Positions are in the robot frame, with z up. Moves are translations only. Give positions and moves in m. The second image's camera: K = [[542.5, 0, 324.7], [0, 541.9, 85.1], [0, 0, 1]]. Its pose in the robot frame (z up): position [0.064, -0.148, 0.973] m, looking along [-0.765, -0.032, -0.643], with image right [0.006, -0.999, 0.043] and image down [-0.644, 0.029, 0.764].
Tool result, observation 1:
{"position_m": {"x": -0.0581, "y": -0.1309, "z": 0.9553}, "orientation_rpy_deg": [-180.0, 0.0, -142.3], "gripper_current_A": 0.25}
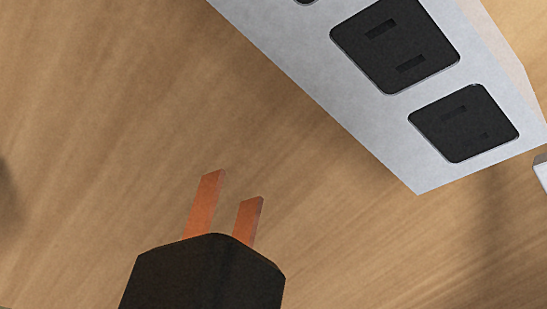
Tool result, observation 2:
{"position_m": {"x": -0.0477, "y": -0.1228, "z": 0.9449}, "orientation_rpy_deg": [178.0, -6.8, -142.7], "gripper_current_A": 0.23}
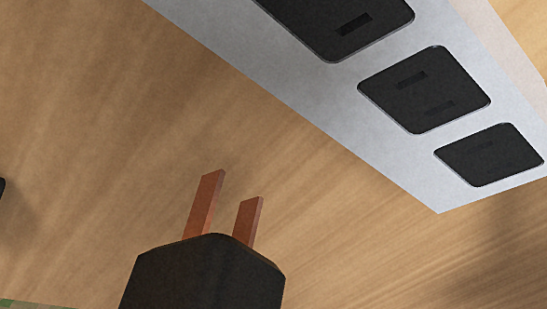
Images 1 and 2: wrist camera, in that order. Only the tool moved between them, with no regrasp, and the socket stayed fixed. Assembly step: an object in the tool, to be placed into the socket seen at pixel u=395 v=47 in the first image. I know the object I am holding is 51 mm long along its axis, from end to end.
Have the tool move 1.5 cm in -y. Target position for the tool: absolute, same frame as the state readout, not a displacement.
{"x": -0.0477, "y": -0.1378, "z": 0.9449}
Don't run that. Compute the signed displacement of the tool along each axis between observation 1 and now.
{"x": 0.0104, "y": 0.0081, "z": -0.0104}
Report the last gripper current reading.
0.23 A
